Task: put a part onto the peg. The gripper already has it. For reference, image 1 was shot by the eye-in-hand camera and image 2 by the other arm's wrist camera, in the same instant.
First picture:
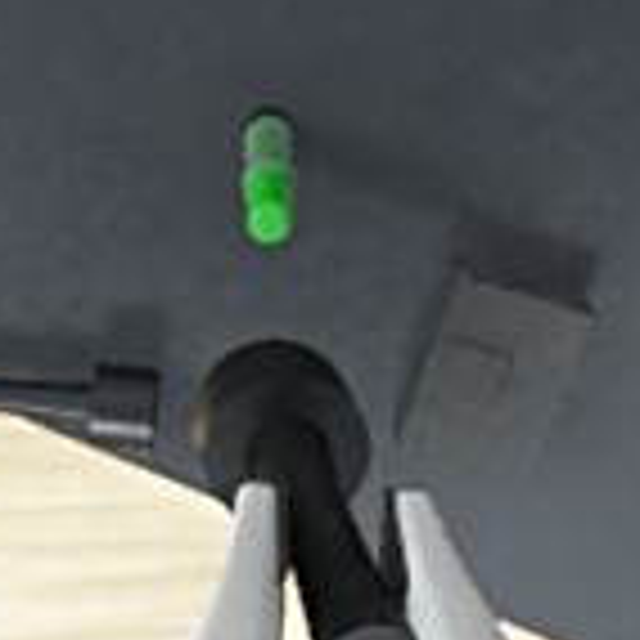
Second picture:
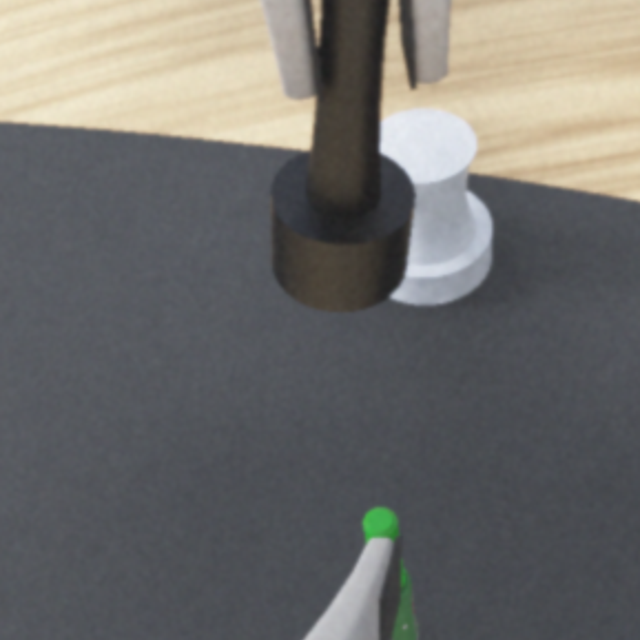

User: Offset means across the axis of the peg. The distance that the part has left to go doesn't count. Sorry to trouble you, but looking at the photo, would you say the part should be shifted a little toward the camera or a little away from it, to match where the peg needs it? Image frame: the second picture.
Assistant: away
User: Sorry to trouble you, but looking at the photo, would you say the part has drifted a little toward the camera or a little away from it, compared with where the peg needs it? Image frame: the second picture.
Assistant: toward
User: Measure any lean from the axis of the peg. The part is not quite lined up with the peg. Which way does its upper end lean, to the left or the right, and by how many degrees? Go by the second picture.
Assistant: To the right, 8°
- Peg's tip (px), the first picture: (270, 223)
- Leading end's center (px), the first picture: (271, 413)
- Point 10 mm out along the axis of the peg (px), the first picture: (270, 241)
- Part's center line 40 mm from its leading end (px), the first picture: (343, 597)
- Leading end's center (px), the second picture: (339, 262)
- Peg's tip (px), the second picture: (380, 520)
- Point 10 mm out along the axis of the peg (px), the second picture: (374, 488)
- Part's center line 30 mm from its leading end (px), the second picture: (351, 51)
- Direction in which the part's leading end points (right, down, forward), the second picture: [-0.13, 0.48, 0.86]
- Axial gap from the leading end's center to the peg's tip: 65.7 mm
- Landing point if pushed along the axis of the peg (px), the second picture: (382, 537)
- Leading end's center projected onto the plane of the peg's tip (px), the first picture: (269, 247)
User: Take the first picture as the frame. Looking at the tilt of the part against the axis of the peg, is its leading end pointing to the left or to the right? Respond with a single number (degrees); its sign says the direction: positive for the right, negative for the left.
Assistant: -8
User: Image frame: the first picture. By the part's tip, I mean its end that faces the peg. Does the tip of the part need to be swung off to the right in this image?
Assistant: Yes.
